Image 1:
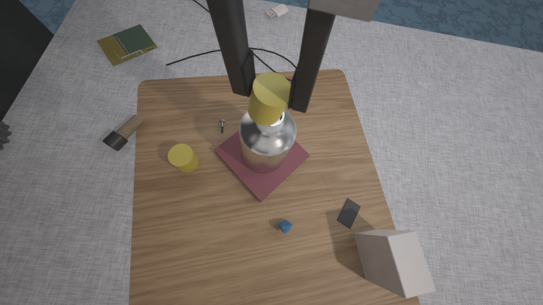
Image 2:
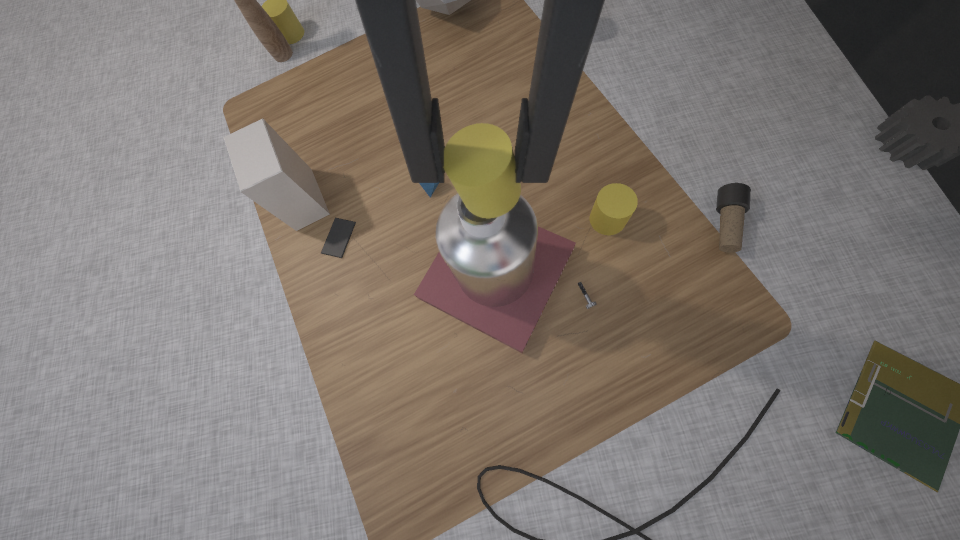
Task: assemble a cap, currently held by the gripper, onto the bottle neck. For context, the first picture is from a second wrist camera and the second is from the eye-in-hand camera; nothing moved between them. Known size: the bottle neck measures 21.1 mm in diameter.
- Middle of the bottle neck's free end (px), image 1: (271, 114)
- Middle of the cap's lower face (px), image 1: (264, 110)
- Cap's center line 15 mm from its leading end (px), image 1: (268, 99)
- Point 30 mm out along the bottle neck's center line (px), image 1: (276, 90)
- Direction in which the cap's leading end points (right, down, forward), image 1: [-0.23, 0.31, 0.92]
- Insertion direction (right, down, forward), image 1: [-0.11, 0.33, 0.94]
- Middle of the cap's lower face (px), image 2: (491, 190)
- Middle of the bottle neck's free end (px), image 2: (480, 204)
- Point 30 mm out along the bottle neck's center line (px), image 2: (471, 164)
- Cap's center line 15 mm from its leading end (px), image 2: (483, 172)
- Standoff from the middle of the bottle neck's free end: 6.0 mm
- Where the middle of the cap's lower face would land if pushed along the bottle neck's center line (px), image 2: (492, 197)
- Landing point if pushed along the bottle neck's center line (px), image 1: (263, 114)
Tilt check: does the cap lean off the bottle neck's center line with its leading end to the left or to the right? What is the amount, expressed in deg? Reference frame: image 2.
7° right
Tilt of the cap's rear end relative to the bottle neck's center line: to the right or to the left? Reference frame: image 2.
Left
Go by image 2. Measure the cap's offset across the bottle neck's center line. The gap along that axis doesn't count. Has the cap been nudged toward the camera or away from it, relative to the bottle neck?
Away from it
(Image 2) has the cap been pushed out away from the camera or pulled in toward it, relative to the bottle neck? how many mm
pushed out away from the camera, 1.8 mm
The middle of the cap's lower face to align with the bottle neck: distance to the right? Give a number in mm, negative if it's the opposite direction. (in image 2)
-5.7
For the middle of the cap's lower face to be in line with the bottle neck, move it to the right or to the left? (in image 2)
Left
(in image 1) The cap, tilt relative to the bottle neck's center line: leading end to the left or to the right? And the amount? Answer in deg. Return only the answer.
7° left
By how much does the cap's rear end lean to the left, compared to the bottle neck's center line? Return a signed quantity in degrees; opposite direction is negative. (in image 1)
-7
